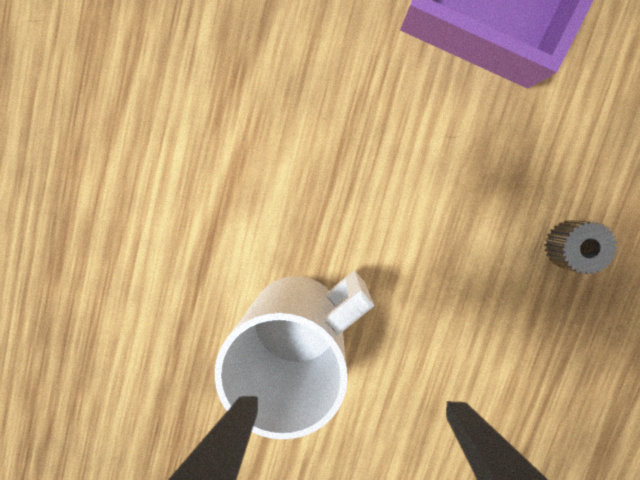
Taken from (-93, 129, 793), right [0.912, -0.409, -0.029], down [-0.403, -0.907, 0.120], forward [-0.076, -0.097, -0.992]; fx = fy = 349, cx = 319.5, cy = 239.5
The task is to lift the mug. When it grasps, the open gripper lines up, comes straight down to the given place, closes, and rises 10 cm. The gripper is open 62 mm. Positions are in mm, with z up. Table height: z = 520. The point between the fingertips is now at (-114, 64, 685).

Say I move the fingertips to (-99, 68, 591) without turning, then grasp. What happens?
It slips out as the fingers close.
